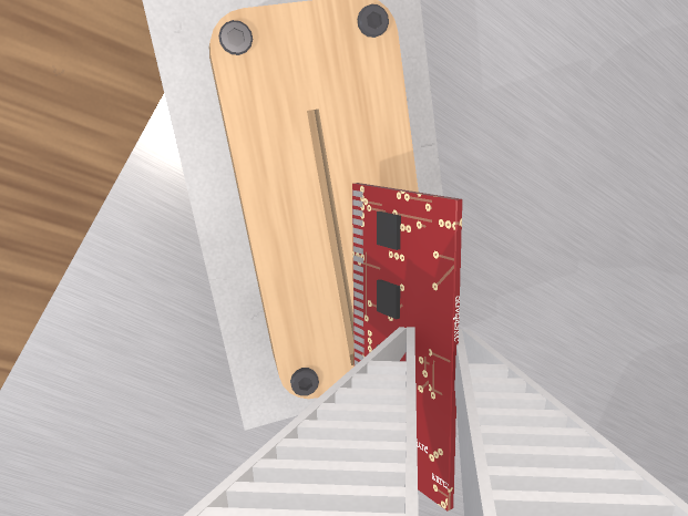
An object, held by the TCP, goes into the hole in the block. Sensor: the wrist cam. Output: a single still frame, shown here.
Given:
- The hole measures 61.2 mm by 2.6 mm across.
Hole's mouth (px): (335, 244)
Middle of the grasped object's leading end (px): (355, 318)
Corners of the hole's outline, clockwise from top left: (306, 110), (318, 109), (361, 362), (351, 365)
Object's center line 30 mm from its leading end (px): (450, 361)
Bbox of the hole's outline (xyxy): [306, 109, 361, 365]
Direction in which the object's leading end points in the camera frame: [-0.62, -0.17, 0.76]
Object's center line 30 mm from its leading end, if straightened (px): (396, 377)
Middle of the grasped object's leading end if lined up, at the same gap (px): (345, 255)
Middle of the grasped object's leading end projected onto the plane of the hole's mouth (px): (345, 304)
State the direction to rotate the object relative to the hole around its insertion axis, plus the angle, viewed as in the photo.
counterclockwise, 9°
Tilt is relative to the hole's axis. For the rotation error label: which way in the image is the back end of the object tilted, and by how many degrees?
Right, 21°
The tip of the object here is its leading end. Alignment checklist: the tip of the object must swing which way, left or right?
right
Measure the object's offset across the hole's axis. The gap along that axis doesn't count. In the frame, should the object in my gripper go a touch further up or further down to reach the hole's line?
up
